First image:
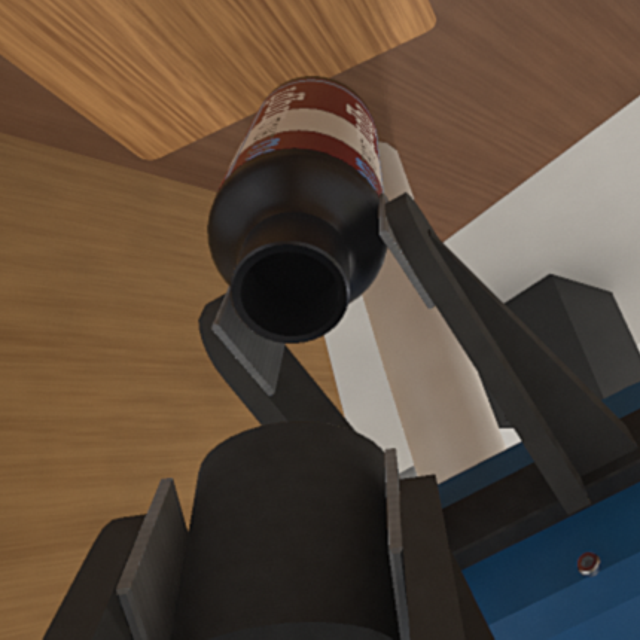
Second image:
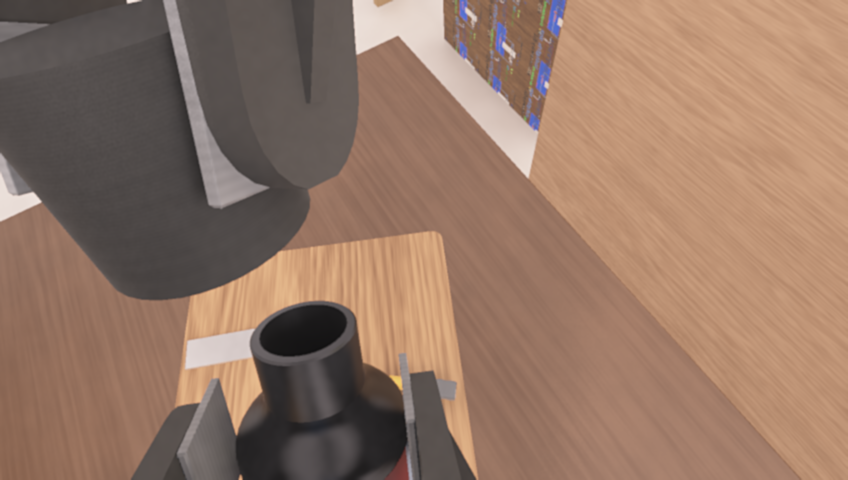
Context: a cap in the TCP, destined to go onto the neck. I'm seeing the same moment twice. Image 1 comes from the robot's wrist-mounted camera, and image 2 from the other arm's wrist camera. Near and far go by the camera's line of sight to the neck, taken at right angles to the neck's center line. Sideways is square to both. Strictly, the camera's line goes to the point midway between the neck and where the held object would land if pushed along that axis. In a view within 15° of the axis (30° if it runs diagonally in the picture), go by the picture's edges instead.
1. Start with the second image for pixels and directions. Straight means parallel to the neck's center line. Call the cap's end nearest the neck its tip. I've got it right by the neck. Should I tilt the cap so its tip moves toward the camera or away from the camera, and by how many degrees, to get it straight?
Tip toward the camera, 11°
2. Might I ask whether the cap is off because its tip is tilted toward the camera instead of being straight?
No
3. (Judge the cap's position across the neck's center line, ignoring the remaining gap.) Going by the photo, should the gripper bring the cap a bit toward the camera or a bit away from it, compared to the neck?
A bit away from the camera, 10.8 mm.
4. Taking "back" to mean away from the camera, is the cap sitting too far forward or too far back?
too far forward
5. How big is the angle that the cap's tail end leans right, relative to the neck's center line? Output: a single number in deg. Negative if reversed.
-11
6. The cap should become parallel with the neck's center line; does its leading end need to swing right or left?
Left
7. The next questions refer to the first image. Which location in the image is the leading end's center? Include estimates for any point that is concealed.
(297, 475)
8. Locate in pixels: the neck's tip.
(290, 295)
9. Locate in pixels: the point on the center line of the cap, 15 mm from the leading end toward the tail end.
(291, 587)
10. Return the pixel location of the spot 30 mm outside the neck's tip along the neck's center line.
(270, 414)
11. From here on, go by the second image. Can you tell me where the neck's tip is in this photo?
(304, 328)
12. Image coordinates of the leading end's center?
(213, 227)
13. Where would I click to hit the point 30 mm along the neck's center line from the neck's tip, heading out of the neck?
(268, 162)
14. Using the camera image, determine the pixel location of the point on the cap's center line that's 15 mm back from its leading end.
(150, 117)
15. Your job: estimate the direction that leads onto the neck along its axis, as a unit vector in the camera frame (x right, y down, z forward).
[0.07, 0.91, 0.42]
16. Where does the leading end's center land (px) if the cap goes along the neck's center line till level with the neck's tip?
(257, 384)
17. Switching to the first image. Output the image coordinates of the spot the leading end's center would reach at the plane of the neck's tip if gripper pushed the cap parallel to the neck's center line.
(307, 367)
